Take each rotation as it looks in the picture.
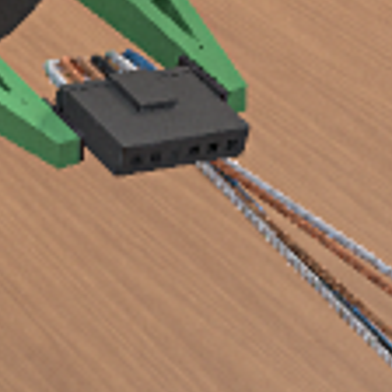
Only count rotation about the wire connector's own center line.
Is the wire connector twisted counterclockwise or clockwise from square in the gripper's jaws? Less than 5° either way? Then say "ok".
Clockwise
